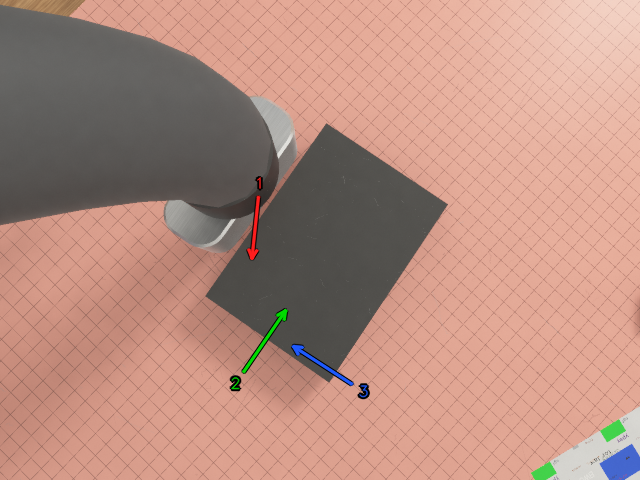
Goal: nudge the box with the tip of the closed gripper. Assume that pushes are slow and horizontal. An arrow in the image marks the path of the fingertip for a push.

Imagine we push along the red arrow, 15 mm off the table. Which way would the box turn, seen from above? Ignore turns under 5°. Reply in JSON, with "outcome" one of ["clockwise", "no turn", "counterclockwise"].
{"outcome": "counterclockwise"}

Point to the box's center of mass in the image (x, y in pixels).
(327, 251)
